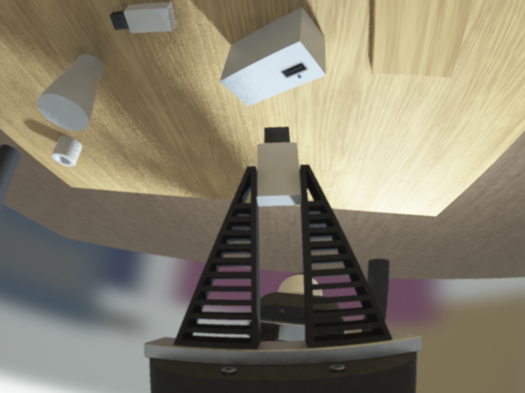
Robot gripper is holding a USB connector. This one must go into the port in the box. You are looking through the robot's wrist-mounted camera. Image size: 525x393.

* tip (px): (276, 129)
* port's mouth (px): (294, 70)
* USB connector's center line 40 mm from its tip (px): (279, 199)
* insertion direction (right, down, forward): [0.12, -0.91, 0.39]
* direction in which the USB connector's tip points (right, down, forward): [0.00, -0.84, 0.55]
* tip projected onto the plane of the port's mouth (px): (282, 84)

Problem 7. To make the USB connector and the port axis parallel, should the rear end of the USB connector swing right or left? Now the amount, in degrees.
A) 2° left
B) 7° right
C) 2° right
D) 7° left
D

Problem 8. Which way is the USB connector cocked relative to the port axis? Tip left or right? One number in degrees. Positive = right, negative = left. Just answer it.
-7

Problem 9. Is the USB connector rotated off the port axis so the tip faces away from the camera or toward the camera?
away

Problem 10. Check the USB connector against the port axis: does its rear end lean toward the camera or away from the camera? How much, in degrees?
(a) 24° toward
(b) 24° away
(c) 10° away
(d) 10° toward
d

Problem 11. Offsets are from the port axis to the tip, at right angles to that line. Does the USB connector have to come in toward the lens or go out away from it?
in

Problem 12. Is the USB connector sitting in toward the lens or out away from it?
out

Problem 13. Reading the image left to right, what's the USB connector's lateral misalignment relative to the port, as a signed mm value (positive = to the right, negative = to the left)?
-5 mm

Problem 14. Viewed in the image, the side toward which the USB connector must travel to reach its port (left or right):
Right

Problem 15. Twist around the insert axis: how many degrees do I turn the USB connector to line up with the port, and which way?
33°, counterclockwise

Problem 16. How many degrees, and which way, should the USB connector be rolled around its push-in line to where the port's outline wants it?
33° counterclockwise.
